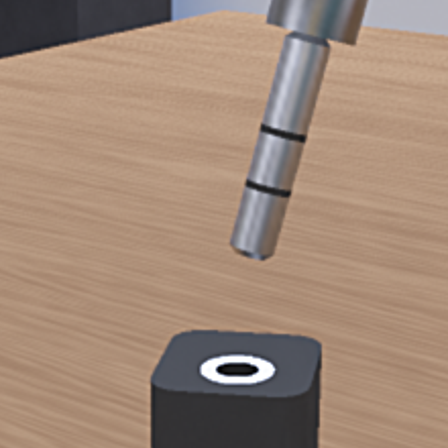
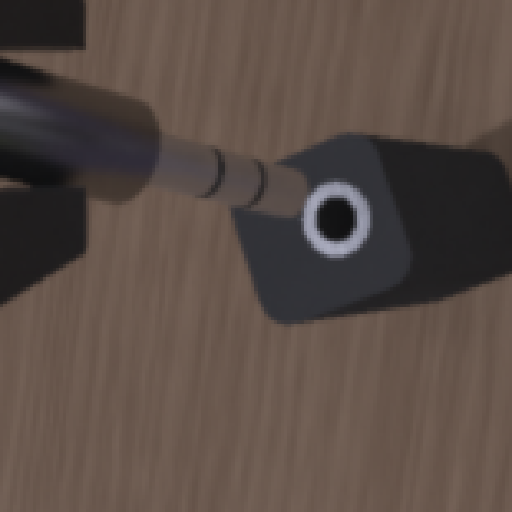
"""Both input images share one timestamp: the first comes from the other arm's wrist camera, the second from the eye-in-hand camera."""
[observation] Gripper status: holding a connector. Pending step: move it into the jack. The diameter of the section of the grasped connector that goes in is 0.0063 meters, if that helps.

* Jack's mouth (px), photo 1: [237, 369]
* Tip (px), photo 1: [249, 255]
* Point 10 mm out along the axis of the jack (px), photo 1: [237, 303]
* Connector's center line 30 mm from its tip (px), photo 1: [310, 34]
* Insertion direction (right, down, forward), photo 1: [0.02, 0.91, 0.42]
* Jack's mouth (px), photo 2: [336, 219]
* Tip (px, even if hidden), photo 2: [294, 195]
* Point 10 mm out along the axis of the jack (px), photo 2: [305, 219]
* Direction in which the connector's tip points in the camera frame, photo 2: [0.51, 0.20, 0.84]
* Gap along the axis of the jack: 18 mm
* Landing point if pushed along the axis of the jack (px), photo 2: [352, 197]
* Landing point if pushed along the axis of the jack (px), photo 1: [248, 379]

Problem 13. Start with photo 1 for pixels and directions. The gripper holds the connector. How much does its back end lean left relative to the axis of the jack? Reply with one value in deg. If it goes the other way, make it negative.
-15

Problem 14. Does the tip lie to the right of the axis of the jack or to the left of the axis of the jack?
Right

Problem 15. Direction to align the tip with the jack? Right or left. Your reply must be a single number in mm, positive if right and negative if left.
-2

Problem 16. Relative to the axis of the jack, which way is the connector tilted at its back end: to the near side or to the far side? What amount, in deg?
Far side, 9°

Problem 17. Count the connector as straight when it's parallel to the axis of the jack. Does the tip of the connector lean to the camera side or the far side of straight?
It leans to the camera side, by 9°.

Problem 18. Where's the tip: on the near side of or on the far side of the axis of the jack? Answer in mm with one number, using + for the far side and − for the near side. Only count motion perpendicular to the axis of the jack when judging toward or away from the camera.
-4

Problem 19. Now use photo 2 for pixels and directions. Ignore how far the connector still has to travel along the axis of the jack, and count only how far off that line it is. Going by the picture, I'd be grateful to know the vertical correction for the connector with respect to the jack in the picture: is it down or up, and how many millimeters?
Down, 3 mm

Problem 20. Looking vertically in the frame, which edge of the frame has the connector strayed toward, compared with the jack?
The top edge

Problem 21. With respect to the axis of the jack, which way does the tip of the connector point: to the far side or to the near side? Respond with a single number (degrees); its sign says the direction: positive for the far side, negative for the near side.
-15

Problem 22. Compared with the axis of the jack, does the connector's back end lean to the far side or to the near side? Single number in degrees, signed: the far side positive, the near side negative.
15

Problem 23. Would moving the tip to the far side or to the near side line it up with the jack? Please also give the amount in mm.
Far side, 2 mm

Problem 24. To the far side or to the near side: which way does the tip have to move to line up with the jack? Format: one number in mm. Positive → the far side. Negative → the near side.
2
